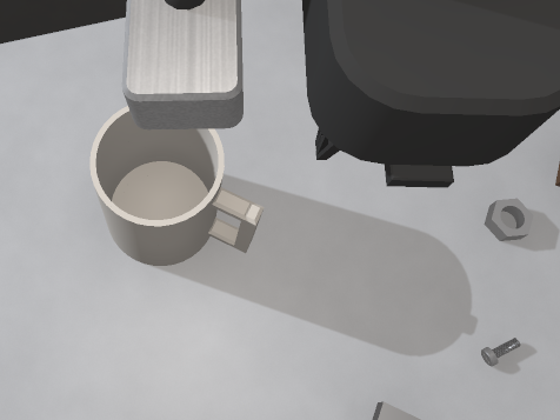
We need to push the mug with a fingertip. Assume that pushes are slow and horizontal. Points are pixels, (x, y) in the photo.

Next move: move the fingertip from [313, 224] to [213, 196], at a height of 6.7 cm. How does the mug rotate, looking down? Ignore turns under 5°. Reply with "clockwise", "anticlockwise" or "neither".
neither
